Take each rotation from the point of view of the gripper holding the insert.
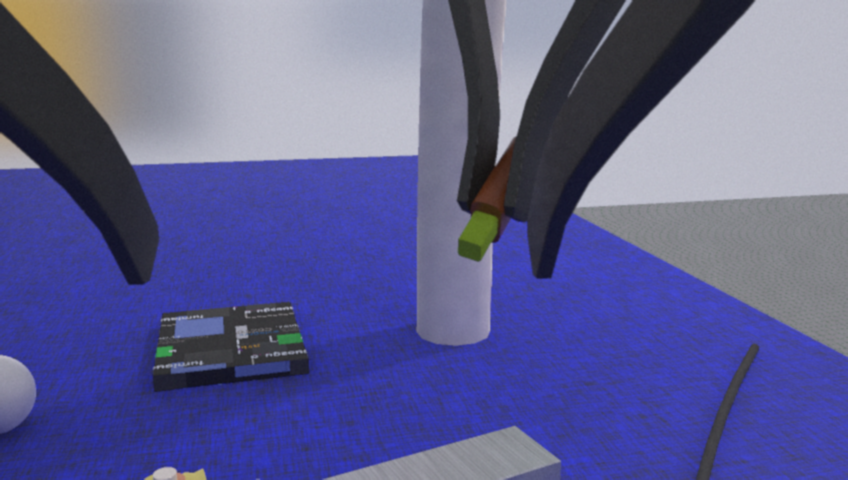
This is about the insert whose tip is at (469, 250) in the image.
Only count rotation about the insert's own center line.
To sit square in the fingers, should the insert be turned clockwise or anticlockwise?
clockwise
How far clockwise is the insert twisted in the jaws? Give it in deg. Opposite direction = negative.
-13.7
